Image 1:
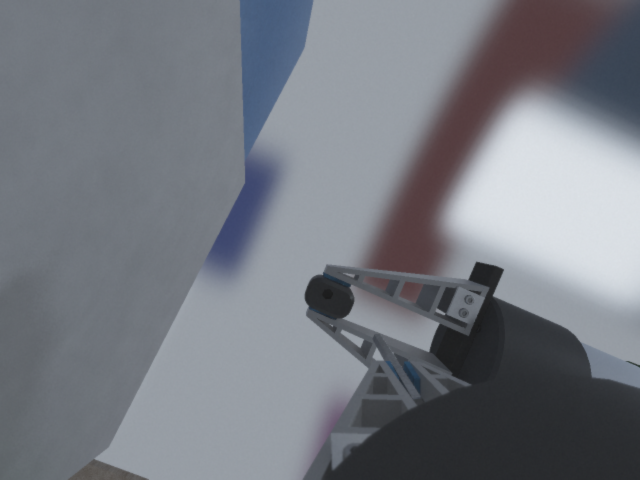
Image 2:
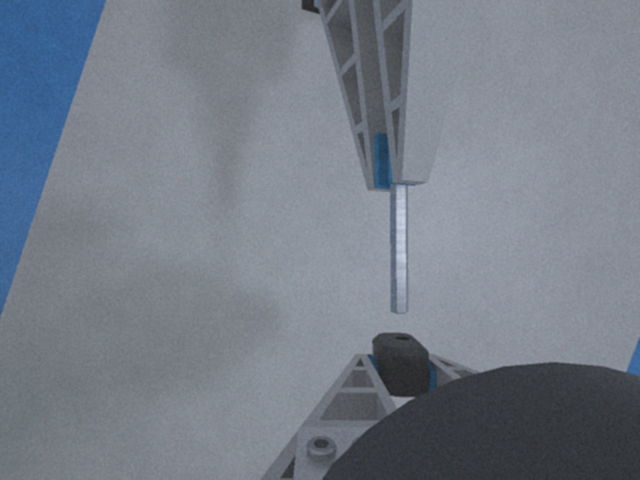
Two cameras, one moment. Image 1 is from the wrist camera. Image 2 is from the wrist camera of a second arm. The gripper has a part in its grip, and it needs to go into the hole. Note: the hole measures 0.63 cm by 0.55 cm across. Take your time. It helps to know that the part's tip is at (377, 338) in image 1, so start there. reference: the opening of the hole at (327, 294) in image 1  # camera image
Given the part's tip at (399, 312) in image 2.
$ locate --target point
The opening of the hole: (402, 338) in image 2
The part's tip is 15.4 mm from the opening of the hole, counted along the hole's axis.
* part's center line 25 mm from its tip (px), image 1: (388, 356)
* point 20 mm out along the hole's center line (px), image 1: (328, 301)
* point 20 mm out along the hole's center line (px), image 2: (401, 286)
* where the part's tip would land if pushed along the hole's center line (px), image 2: (400, 364)
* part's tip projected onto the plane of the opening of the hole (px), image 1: (373, 329)
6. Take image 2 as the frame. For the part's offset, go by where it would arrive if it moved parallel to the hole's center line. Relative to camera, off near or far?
Near
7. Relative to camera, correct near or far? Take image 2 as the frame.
Far
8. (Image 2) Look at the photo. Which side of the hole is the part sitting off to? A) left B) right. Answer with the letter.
A
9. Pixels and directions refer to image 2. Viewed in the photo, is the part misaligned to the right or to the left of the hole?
Left
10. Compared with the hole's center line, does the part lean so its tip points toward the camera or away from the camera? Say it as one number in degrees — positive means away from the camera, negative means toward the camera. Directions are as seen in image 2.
3
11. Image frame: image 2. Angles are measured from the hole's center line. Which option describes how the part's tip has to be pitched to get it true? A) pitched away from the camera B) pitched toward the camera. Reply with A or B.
B
